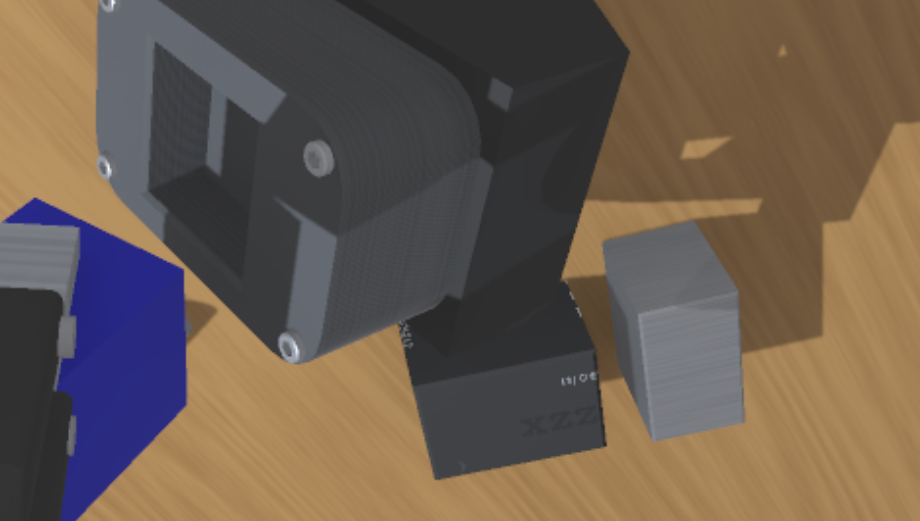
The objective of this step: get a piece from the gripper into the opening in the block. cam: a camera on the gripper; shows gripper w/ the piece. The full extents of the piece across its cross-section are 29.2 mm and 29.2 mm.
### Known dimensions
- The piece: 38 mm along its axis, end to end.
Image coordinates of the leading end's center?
[112, 302]

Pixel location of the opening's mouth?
[193, 161]

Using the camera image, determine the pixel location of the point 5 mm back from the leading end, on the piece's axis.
[91, 320]

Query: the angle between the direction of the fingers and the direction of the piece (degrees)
36

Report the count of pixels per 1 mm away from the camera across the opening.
2.9

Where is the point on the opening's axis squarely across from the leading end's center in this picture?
[79, 195]

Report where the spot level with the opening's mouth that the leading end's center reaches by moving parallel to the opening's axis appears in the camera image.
[223, 262]

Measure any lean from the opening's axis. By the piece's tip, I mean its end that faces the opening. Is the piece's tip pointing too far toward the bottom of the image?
No

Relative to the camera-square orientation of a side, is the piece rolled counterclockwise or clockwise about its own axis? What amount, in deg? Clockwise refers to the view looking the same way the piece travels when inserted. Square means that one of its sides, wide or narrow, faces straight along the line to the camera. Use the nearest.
36 degrees counterclockwise

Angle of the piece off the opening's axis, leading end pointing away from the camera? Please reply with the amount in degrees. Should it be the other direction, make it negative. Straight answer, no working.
12

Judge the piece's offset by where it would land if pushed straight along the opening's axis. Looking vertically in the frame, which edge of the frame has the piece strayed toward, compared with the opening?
The bottom edge

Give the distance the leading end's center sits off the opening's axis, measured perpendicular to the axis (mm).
17.7
